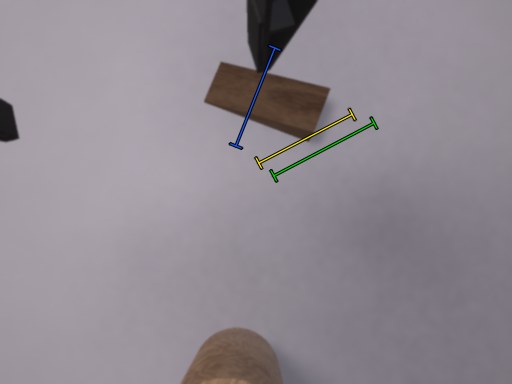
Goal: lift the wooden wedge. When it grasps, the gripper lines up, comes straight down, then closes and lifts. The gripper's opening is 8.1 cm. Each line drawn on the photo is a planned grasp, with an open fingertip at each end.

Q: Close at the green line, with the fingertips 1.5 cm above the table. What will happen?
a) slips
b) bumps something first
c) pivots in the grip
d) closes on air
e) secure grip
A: d

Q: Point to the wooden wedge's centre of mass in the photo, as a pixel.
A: (278, 103)
